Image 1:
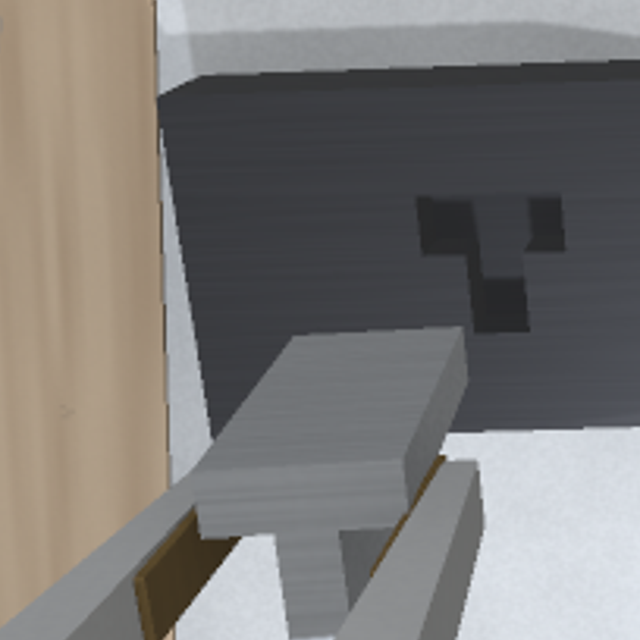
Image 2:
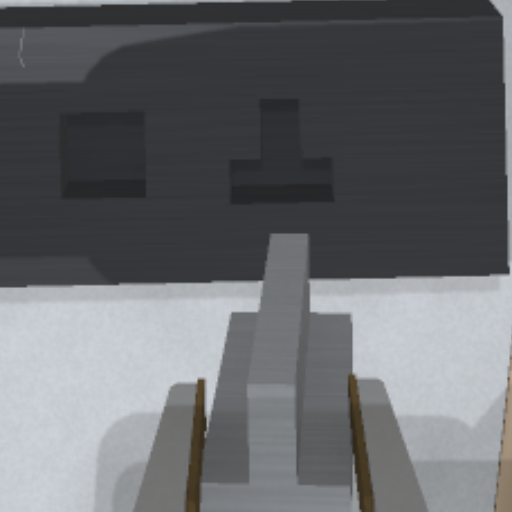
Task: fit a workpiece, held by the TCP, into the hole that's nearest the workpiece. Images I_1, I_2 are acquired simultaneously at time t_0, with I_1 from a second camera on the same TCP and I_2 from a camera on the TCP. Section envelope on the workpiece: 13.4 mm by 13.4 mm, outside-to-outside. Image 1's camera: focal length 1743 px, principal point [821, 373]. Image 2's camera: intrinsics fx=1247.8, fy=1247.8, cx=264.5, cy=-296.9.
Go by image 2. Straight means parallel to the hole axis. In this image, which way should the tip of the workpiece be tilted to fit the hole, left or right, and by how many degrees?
Left, 4 degrees
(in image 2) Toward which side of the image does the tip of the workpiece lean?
Right
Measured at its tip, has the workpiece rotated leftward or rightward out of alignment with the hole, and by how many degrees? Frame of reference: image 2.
Rightward, 4°
